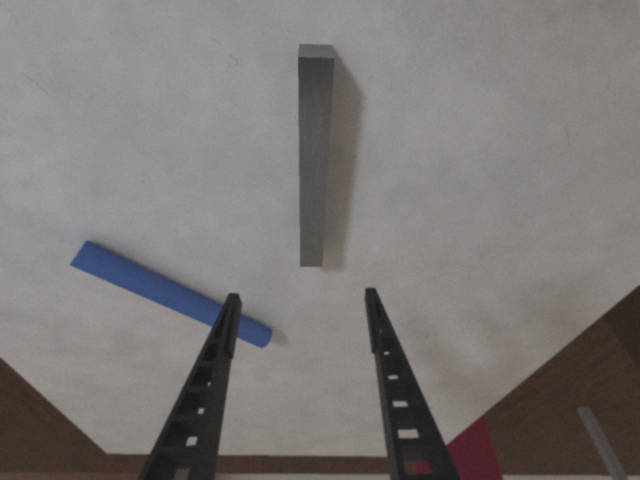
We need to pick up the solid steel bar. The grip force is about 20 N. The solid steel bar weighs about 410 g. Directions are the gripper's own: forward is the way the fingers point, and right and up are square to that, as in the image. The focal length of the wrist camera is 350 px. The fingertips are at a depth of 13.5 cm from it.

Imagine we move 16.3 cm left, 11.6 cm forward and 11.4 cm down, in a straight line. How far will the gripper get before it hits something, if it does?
About 18.8 cm
